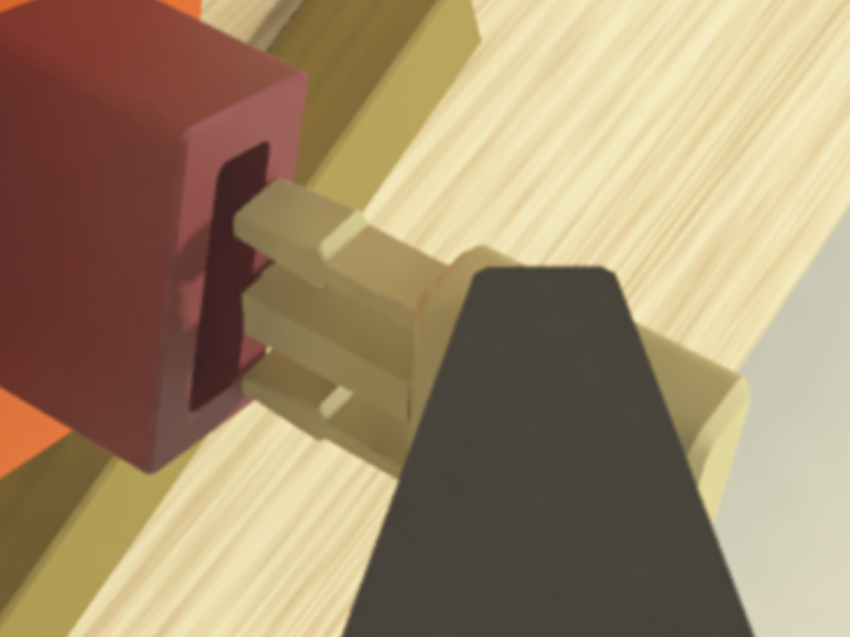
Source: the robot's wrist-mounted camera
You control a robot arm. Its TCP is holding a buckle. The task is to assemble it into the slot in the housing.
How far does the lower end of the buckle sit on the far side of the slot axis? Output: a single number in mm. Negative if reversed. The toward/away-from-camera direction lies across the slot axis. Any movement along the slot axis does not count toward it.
5
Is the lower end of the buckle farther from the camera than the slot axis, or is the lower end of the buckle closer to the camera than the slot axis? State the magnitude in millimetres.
Farther, 5 mm
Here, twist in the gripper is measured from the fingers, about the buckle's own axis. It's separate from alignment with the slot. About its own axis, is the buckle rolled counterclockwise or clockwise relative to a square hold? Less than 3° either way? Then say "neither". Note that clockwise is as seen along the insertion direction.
Clockwise
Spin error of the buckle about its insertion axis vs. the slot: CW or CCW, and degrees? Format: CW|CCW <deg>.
CCW 13
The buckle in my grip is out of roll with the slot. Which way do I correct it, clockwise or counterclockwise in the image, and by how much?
Clockwise, by 13°.
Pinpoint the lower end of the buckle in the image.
(261,290)
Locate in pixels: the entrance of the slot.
(228,282)
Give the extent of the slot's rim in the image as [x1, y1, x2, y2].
[186, 136, 272, 418]
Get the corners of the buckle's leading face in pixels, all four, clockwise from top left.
(233,216), (280,175), (284,354), (242,395)
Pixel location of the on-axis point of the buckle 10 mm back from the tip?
(367,348)
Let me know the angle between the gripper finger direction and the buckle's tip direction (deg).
58°
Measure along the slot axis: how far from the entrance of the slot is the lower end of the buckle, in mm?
0 mm
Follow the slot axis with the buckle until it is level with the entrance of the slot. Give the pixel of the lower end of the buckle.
(259,289)
